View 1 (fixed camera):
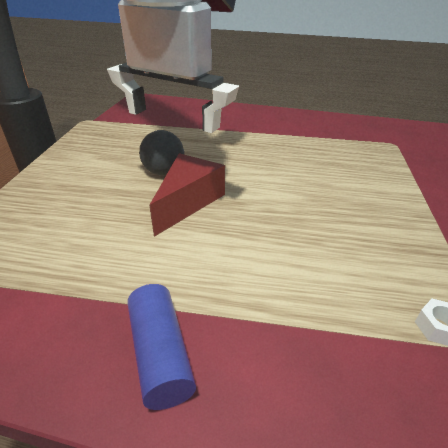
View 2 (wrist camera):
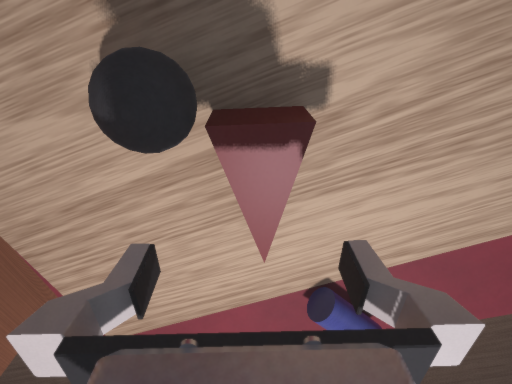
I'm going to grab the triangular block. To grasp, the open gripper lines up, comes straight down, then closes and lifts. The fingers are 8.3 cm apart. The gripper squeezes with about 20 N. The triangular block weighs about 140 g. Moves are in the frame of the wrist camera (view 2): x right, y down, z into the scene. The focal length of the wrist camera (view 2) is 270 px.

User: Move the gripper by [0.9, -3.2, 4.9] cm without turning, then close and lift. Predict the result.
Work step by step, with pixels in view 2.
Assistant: Open fingertips: [200, 187] and [330, 186]
Their height above the table: 5.0 cm
Way in: clear.
Between the pads: nothing. They close 0.6 cm short of it.
Answer: The fingers miss it, and close on air.
